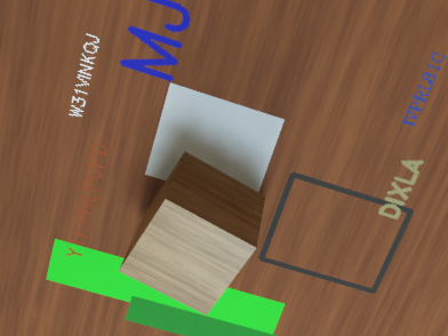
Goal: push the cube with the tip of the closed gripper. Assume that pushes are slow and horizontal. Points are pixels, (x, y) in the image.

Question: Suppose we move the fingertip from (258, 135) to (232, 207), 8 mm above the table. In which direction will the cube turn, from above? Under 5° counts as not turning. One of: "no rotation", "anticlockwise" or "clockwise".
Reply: clockwise
